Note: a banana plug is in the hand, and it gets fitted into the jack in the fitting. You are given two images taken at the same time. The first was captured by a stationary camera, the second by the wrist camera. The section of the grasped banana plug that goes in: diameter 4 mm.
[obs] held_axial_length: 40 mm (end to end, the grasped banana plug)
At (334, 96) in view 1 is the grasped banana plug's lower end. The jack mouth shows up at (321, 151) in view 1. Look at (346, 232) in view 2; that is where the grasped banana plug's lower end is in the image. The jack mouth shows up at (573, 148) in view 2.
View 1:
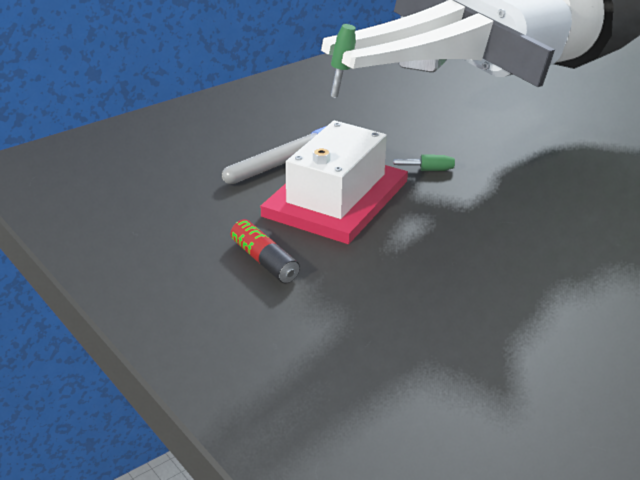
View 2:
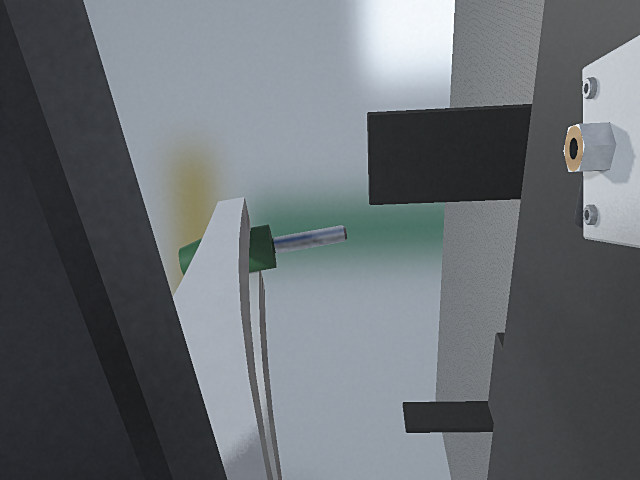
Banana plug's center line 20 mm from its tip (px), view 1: (341, 62)
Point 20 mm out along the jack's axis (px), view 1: (322, 121)
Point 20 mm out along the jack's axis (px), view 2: (472, 153)
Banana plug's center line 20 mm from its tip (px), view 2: (264, 247)
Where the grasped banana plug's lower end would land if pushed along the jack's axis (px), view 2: (544, 225)
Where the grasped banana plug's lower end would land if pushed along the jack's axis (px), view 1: (332, 171)
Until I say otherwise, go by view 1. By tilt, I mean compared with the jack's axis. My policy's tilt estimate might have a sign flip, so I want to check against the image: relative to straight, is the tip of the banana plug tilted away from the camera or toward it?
The tip is tilted toward the camera.
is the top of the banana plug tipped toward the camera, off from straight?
no
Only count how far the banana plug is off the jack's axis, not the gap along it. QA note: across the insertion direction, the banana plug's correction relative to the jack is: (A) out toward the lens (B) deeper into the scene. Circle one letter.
B
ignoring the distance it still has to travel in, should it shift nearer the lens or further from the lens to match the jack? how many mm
further from the lens, 22.7 mm
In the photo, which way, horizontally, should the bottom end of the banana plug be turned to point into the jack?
Right
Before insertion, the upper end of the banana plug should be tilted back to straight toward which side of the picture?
Left
